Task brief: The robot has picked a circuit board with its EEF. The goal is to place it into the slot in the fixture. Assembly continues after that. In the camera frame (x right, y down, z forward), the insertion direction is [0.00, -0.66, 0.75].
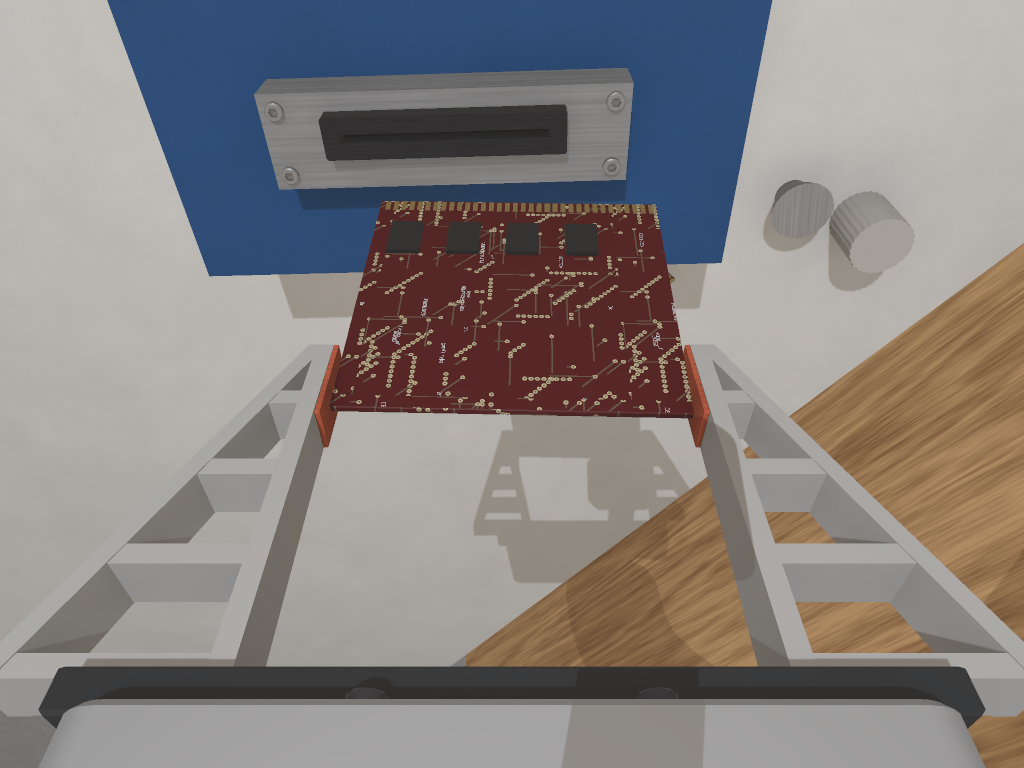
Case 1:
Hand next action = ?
Swing the circuit board's rear end 8° toward the camera, pivoting on its leading end. Move the circuit board 23.1 mm left and 11.7 mm away from the camera. Then push it straight in.
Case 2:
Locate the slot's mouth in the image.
(444, 136)
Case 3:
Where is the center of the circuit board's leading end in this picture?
(518, 204)
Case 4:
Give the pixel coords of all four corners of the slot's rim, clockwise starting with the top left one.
(339, 135), (548, 129), (548, 137), (341, 143)
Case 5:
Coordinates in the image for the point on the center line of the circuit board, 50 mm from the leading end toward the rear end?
(513, 346)
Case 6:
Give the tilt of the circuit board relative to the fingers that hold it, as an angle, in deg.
7°
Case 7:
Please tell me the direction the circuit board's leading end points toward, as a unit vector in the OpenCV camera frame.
[0.03, -0.76, 0.65]
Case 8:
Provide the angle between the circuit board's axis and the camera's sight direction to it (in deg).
35°
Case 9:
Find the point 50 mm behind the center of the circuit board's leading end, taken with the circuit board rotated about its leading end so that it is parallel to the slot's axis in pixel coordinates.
(519, 320)
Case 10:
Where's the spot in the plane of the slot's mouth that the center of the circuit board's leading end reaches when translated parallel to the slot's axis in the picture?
(517, 110)
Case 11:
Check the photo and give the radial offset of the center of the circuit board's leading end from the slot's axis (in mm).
25.9 mm
